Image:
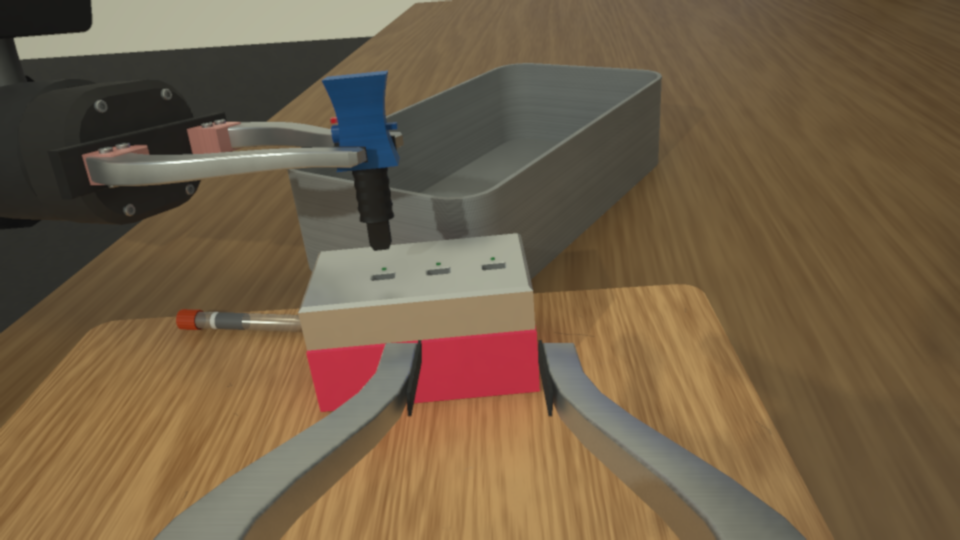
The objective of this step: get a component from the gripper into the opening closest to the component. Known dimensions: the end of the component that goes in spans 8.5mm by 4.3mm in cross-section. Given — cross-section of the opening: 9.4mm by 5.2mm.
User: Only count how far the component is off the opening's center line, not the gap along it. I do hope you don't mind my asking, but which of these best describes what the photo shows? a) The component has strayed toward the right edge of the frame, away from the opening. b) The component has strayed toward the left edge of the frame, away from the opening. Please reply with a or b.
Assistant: a
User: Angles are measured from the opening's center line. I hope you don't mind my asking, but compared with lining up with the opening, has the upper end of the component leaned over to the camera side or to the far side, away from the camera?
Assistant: Far side
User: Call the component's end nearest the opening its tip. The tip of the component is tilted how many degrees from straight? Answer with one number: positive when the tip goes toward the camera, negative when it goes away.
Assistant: +8°
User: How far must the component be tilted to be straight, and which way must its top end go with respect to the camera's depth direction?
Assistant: 8 degrees, top end toward the camera
